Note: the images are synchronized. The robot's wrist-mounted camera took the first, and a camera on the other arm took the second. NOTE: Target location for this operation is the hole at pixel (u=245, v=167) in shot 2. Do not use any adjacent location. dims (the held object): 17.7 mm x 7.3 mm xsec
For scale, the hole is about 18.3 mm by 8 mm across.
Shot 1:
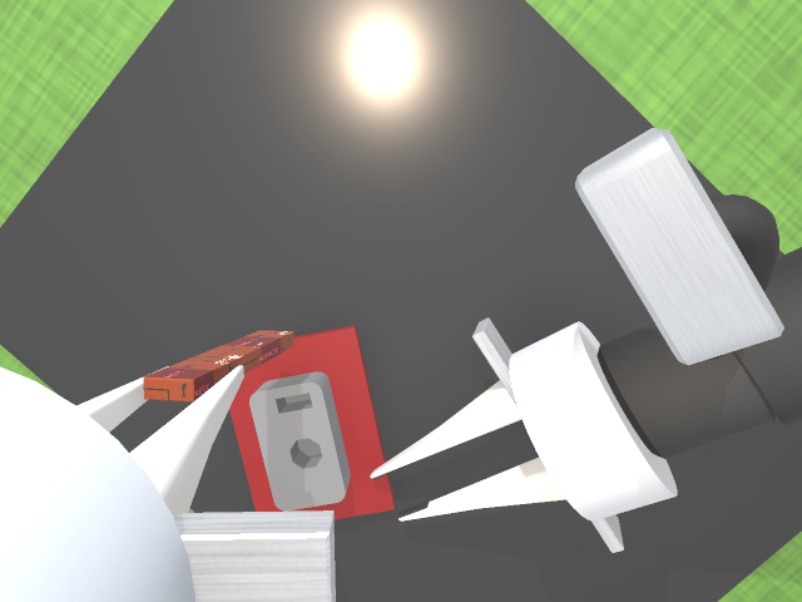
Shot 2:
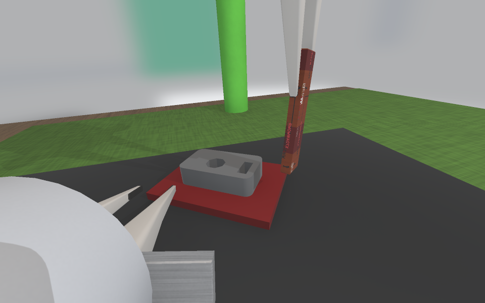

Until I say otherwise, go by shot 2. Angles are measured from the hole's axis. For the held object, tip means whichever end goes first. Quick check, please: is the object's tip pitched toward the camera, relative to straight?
Yes
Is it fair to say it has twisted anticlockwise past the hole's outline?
No
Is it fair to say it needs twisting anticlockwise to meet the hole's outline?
Yes
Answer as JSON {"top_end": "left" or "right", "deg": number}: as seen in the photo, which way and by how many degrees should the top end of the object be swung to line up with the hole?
{"top_end": "left", "deg": 5}
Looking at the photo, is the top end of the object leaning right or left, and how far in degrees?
Right, 5°
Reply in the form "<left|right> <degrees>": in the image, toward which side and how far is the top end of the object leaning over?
right 5
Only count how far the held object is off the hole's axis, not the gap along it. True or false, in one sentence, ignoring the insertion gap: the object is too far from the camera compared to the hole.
False, it is not too far from the camera.
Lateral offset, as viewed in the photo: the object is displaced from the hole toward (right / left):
Right
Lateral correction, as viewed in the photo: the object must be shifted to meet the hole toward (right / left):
Left
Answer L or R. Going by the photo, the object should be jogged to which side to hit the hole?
L
